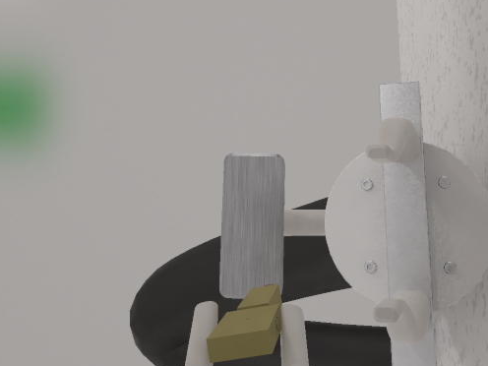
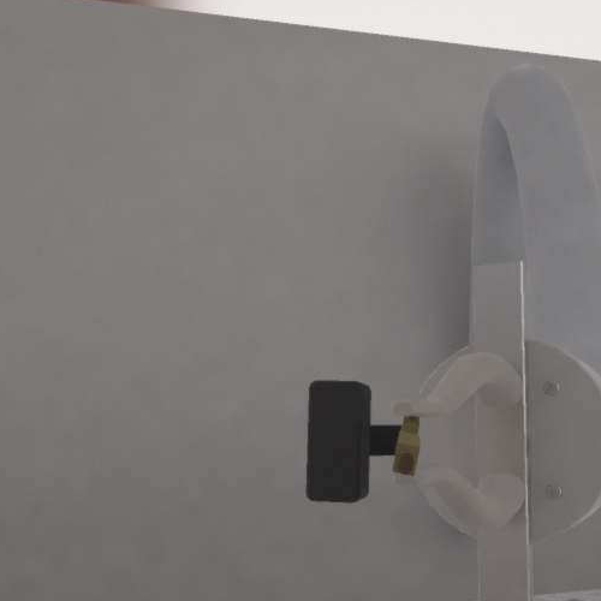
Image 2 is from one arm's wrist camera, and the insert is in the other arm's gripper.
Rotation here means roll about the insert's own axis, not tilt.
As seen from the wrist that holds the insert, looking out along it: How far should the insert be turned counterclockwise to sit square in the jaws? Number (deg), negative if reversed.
-12

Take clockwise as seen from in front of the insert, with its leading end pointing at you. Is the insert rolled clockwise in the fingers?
yes

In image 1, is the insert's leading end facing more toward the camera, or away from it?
away

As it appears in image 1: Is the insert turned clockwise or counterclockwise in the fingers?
counterclockwise

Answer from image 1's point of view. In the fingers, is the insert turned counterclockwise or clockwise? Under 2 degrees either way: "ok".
counterclockwise
